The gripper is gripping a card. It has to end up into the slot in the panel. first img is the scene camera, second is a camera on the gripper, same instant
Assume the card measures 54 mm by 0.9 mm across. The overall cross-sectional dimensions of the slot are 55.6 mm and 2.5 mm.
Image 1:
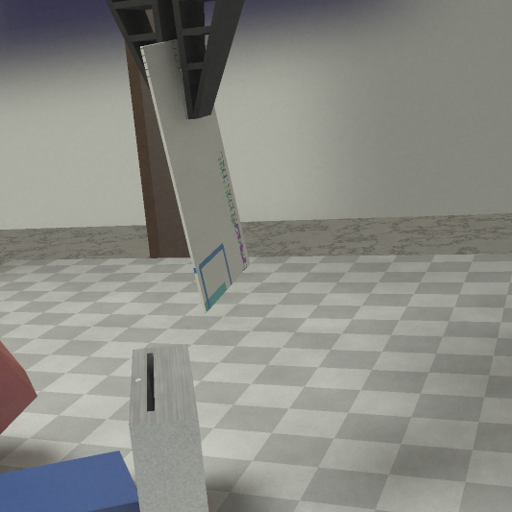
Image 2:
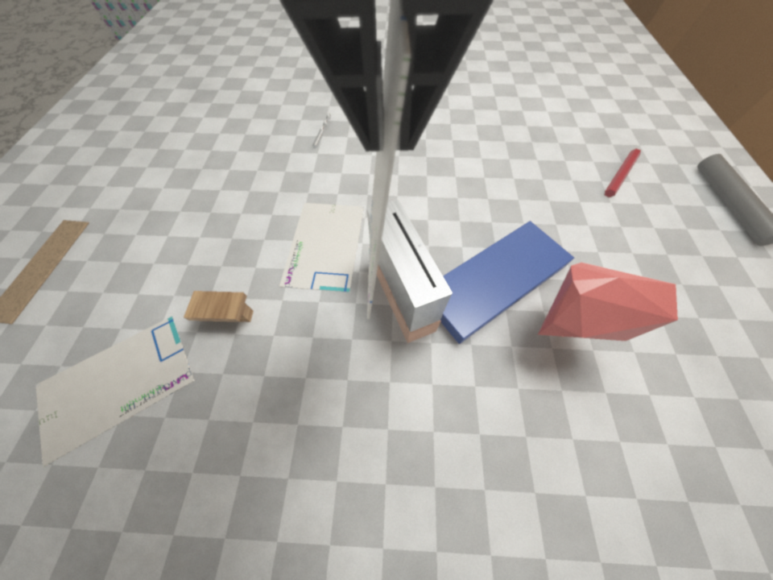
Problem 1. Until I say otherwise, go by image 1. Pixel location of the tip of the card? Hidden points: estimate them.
(228, 287)
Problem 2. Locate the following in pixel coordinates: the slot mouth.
(150, 379)
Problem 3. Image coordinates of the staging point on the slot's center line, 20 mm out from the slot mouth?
(143, 323)
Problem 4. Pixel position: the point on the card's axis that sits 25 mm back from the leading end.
(212, 218)
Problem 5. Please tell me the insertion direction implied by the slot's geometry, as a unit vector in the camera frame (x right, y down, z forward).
[0.12, 0.96, 0.23]
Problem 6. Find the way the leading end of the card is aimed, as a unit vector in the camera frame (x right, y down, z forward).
[0.25, 0.94, 0.22]
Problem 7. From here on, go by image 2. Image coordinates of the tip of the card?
(369, 263)
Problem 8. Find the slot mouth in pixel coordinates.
(413, 247)
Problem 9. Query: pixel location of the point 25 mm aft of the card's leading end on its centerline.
(374, 223)
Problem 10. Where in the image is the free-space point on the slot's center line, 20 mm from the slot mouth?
(416, 223)
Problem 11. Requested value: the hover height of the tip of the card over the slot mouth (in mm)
24.9 mm
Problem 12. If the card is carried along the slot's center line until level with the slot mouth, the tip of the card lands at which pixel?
(372, 289)
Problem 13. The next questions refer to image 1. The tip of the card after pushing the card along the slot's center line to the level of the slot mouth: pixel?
(235, 354)
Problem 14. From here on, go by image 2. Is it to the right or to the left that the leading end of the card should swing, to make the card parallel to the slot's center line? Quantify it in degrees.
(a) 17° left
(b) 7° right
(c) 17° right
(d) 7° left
b
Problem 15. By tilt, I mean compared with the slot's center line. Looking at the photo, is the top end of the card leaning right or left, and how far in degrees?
Right, 7°
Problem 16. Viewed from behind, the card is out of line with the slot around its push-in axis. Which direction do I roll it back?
Counterclockwise
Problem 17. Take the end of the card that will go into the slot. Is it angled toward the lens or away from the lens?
Toward the lens
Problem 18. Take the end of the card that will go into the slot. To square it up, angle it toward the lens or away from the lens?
Away from the lens
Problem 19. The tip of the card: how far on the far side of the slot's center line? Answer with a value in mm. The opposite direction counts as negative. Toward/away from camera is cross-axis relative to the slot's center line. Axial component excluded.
-27.4
